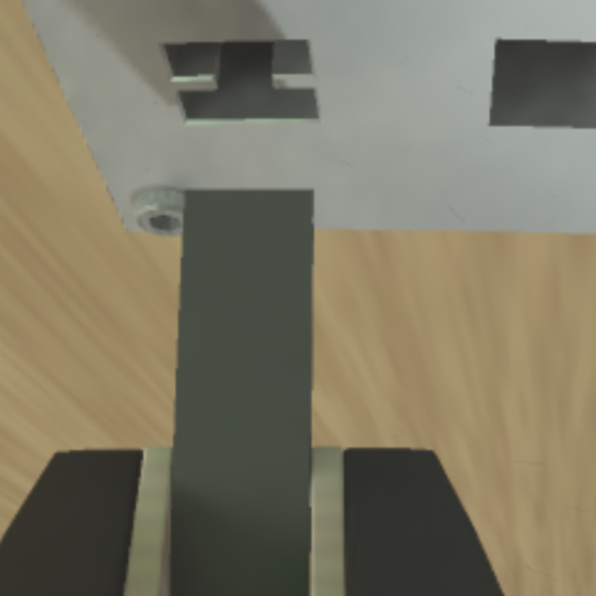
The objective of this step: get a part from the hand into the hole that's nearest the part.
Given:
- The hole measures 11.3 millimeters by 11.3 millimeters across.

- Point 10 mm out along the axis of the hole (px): (234, 189)
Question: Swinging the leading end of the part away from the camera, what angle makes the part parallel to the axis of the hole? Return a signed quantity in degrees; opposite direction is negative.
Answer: +4
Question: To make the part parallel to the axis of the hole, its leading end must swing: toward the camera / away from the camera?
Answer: Away
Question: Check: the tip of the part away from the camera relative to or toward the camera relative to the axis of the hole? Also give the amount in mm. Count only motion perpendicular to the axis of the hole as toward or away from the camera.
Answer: Away, 4.3 mm
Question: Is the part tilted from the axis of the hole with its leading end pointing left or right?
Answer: Left
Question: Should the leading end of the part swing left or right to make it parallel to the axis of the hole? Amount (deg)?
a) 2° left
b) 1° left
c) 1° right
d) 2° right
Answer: d
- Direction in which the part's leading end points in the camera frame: [0.00, -0.98, 0.21]
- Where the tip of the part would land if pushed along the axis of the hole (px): (260, 114)
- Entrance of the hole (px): (243, 84)
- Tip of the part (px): (251, 215)
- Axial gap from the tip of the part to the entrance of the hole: 9.8 mm
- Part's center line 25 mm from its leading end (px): (244, 522)
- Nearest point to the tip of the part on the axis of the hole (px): (234, 187)
